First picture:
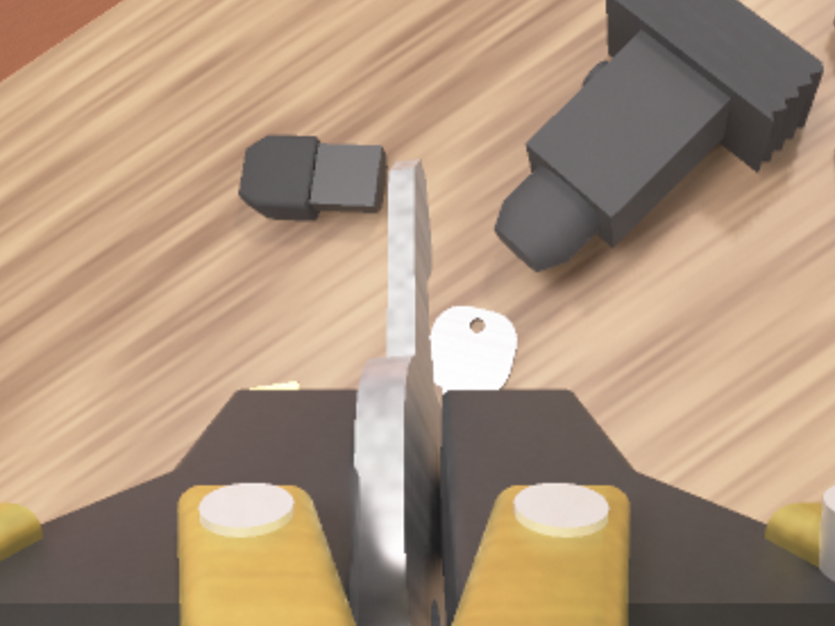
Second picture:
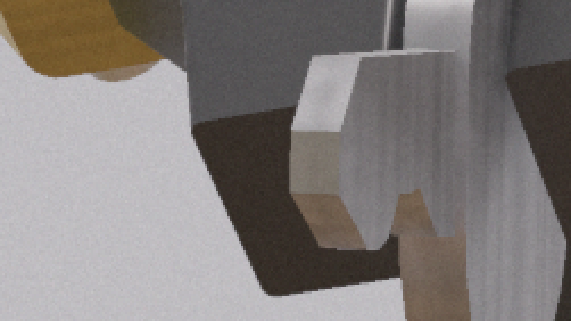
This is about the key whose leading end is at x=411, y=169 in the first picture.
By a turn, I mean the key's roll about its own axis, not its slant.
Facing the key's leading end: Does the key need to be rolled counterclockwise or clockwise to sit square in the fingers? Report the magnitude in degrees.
counterclockwise, 11°
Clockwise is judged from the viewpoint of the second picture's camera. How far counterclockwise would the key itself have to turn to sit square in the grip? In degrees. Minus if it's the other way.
11
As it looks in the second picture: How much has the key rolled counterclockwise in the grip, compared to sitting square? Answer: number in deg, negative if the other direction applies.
-11
